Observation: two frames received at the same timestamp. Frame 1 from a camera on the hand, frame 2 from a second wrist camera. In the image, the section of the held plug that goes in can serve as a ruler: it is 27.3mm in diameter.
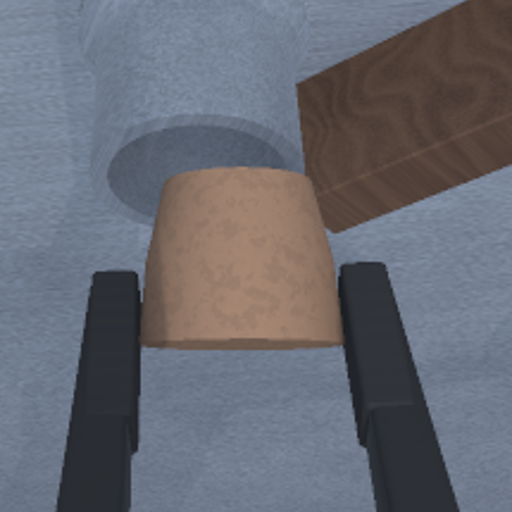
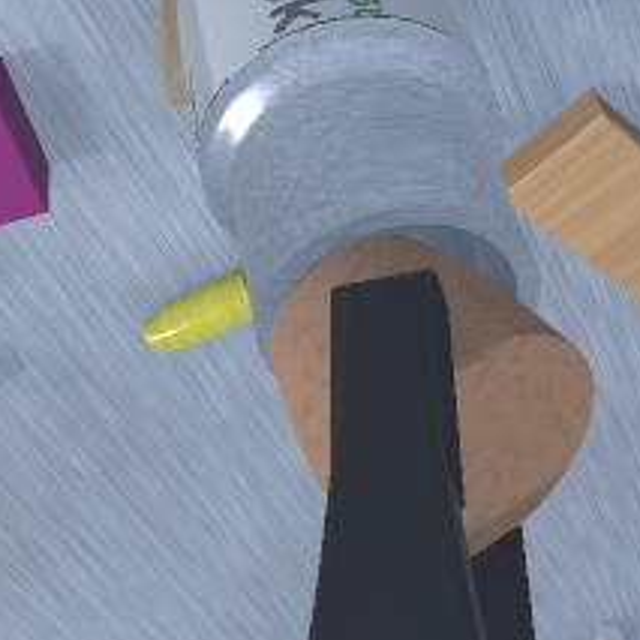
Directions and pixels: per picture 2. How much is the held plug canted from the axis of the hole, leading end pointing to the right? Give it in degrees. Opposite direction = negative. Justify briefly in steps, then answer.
Leading end at [358, 318]
20 mm back along its center line: [461, 437]
If it were straight, that would be at [396, 468]
The difference has a component of 70.6 px to the right
At about 10.09 px/mm, that's 70.6 / 10.09 = 7.0 mm
Its back end leans asin(7.0 / 20) = 20° that way, so its leading end points to the left
=> -20
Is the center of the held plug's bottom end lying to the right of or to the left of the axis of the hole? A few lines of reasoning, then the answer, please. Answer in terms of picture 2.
Leading end at [358, 318], hole at [400, 314]
Gap along the axis ≈ 4.0 mm
Pushed straight in, it lands at [351, 292]
Its miss has a component of 41.4 px to the left
Scale that way ≈ 8.78 px/mm
Offset = 41.4 / 8.78 = 4.7 mm
=> left
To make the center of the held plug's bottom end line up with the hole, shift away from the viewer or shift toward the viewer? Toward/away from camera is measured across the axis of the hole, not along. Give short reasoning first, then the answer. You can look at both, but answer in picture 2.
Picture 2: leading end at [358, 318], hole at [400, 314]
Picture 1: leading end at [237, 183], hole at [197, 177]
Let g be the gap along the axis, d the offset away from picture 2's camera, and s the offset to the right in picture 2
s ≈ -4.7 mm
In picture 2 it looks -0.8 mm out along the axis: 0.75 g + 0.66 d + 0.01 s = -0.8
In picture 1 it looks 6.0 mm across the axis (right is positive): -1.0 d - 0.06 s = 6.0
Solving: g = 4.0 mm, d = -5.7 mm
=> away
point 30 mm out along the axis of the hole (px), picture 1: [201, 366]
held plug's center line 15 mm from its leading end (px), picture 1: [239, 287]
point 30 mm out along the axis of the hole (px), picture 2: [465, 540]
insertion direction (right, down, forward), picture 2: [-0.18, -0.56, 0.81]
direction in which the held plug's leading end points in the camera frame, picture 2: [-0.50, -0.43, 0.75]
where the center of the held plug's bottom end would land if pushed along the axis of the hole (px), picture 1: [235, 161]
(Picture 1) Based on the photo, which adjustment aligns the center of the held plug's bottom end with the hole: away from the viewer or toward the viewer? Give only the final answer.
away
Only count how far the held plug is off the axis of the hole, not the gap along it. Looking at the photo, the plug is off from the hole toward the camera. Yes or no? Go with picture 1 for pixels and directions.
Yes
